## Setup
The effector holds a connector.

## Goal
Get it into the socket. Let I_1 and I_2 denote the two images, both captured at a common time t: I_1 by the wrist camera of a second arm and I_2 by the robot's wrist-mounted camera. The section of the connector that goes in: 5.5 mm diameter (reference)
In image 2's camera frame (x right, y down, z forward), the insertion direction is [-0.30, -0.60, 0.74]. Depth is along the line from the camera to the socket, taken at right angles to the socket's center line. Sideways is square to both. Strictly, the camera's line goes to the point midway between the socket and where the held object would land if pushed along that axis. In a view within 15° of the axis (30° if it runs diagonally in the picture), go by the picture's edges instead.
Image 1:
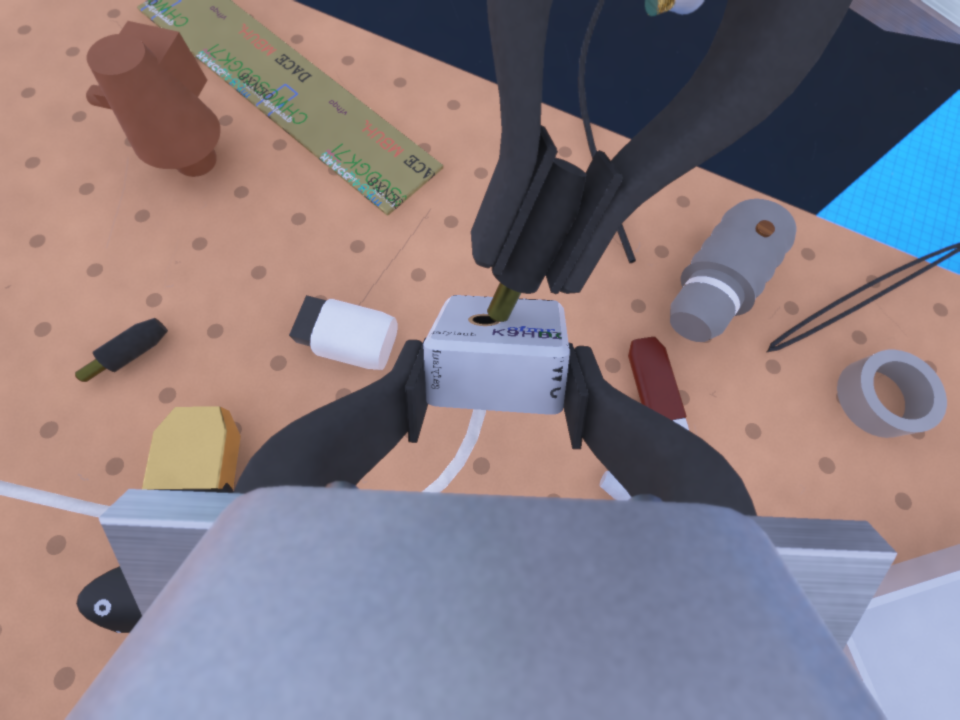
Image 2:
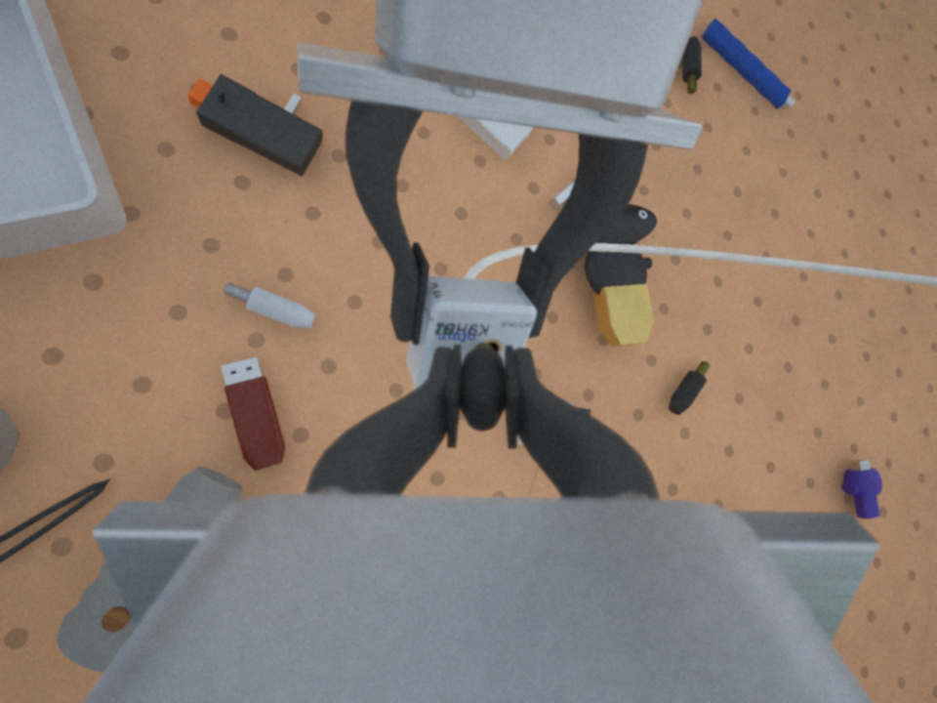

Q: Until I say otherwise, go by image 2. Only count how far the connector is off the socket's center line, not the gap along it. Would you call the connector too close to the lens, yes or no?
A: Yes
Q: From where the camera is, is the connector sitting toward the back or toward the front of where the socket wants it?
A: front
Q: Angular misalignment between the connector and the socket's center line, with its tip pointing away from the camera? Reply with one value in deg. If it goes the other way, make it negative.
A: 21.0
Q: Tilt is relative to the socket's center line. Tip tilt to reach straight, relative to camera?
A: 21.0° toward the camera.
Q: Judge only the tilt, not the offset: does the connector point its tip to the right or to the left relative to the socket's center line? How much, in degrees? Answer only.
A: Right, 10.9°
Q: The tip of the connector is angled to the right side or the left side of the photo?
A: It is angled to the right side.
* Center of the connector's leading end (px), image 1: (496, 316)
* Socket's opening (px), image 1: (484, 319)
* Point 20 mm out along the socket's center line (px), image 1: (486, 234)
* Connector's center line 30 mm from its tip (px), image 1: (553, 198)
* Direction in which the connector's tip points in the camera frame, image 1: [-0.37, 0.71, 0.60]
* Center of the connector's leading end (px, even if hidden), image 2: (483, 349)
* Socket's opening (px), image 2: (490, 349)
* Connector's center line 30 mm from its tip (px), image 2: (482, 402)
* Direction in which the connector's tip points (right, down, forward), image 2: [0.02, -0.42, 0.91]
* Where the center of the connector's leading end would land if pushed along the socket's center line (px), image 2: (481, 347)
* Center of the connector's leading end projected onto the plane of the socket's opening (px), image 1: (496, 321)
